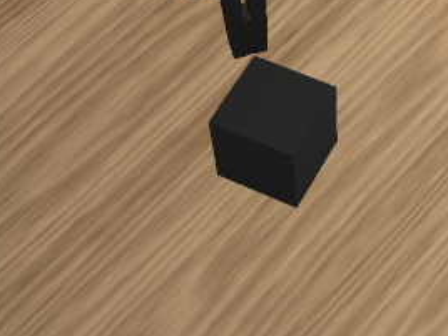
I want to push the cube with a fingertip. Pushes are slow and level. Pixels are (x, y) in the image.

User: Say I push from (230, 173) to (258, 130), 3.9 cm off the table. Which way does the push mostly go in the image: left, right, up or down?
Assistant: up

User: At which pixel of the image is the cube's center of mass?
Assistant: (275, 132)

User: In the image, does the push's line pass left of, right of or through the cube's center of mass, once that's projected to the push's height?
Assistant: Through it

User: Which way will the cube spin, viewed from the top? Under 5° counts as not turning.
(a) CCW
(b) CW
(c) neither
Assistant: c
